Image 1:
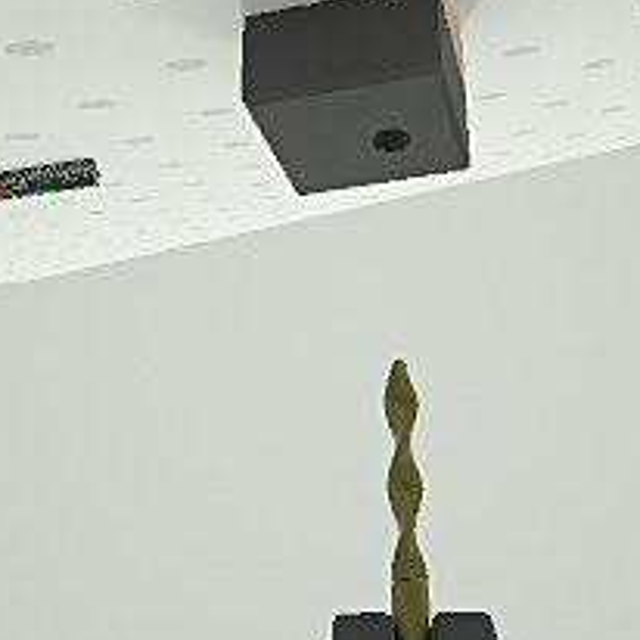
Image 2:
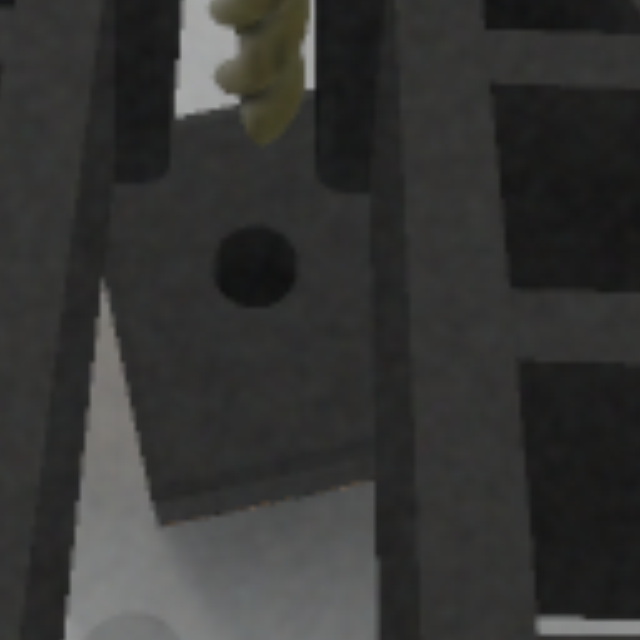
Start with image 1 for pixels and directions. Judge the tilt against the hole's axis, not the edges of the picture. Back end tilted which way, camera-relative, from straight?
Toward the camera.

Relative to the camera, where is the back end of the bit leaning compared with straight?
Toward the camera

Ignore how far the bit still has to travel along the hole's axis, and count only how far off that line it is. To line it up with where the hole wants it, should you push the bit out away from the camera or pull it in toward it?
Pull in

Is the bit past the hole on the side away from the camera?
Yes

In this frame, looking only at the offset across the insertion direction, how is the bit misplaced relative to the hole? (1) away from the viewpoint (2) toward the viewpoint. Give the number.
1
